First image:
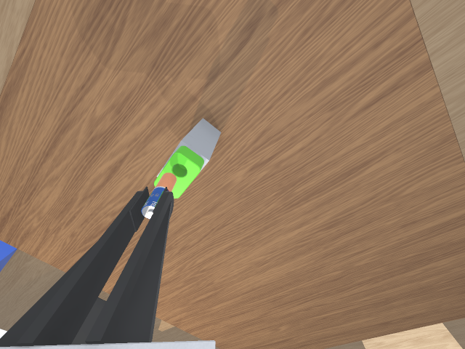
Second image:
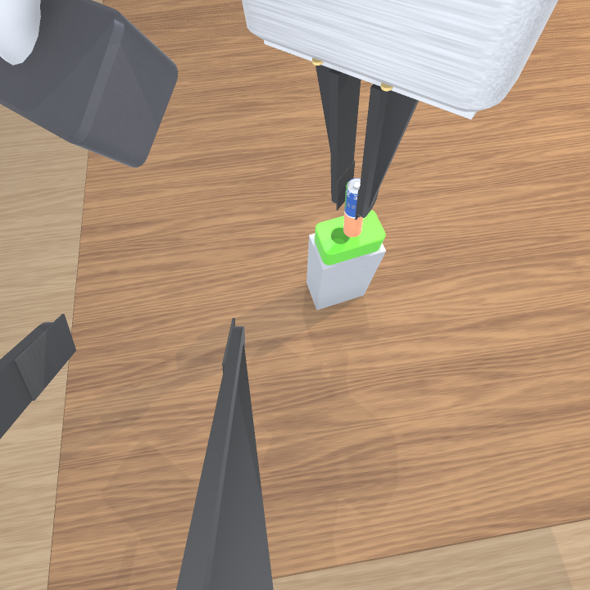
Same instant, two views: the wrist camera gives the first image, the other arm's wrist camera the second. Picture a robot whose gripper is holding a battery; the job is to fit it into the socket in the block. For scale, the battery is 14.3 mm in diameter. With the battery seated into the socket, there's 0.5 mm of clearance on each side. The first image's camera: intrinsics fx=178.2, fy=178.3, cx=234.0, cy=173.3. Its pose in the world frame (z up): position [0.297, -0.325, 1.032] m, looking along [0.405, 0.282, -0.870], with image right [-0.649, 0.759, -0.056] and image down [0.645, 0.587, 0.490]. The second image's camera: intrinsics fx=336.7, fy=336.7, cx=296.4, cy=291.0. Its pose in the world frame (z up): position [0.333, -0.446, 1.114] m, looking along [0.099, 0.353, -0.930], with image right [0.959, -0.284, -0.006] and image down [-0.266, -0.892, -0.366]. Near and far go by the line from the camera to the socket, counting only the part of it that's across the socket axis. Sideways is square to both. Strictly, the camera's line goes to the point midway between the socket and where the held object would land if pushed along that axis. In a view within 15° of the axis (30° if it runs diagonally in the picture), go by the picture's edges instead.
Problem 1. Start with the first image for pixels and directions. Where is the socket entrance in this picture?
[179, 170]
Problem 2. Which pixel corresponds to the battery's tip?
[169, 178]
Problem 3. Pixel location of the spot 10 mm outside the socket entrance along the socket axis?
[176, 175]
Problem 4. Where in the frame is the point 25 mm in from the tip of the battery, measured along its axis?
[161, 193]
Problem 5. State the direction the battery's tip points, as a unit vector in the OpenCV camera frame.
[-0.04, -0.48, 0.87]
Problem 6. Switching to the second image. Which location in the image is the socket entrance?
[340, 235]
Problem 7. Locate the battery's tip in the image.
[352, 230]
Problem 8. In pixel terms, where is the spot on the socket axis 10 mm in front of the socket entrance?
[341, 228]
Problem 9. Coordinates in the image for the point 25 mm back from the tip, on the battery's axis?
[354, 210]
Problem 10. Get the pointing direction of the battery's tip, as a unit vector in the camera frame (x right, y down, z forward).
[0.09, 0.41, 0.91]
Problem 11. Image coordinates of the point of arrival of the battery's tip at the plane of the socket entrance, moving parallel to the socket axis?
[350, 236]
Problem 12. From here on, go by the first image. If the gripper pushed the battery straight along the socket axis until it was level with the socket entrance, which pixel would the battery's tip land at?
[172, 173]
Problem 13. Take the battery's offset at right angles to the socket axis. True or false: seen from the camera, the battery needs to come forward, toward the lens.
True
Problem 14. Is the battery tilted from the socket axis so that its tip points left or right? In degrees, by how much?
4° left
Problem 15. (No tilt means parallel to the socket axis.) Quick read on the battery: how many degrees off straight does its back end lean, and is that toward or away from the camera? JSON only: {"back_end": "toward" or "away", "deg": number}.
{"back_end": "toward", "deg": 4}
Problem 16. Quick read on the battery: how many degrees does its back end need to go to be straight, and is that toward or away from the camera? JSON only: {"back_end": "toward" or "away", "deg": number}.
{"back_end": "away", "deg": 4}
